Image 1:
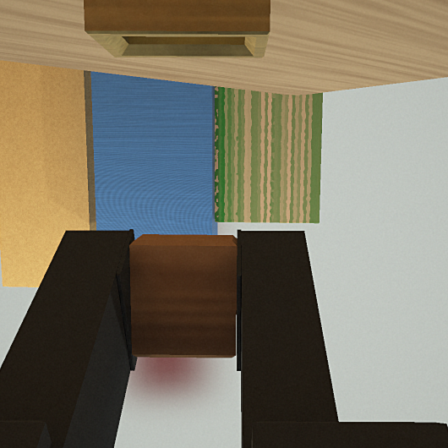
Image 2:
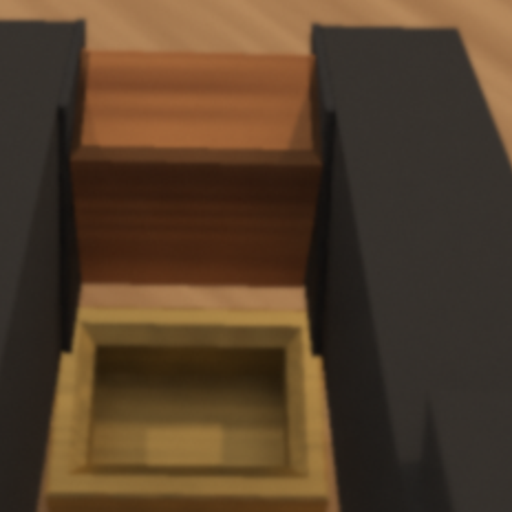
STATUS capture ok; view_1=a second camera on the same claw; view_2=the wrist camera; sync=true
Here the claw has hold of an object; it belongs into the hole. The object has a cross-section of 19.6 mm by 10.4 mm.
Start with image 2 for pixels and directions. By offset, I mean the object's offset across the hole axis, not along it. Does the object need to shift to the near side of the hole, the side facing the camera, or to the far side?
near

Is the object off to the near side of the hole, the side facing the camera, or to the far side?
far
